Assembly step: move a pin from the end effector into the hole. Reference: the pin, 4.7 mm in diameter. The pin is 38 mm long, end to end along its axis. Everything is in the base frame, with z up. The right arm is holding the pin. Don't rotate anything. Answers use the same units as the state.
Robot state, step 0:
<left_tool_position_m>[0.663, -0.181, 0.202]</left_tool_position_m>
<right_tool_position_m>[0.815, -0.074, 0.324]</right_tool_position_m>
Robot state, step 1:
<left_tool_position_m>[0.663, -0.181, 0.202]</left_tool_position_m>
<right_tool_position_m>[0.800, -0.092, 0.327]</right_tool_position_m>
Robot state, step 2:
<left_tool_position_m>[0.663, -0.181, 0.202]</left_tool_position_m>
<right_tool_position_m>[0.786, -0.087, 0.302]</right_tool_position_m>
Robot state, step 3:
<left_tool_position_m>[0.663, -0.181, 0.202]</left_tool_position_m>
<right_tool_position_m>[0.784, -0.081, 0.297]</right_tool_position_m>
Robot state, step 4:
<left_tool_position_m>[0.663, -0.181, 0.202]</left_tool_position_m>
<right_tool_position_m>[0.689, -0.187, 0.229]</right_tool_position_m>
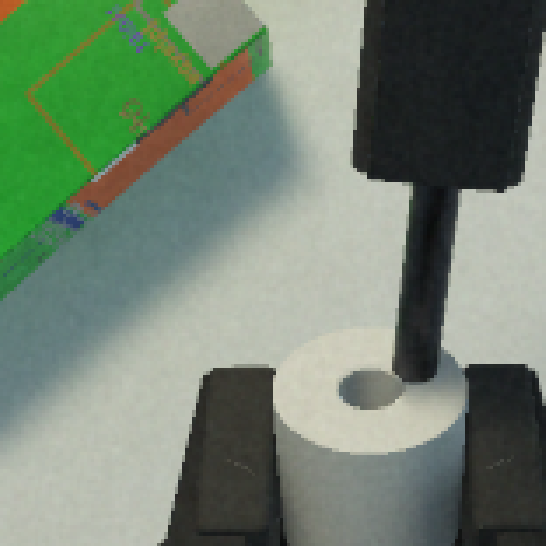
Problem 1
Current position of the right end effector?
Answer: [0.689, -0.187, 0.229]
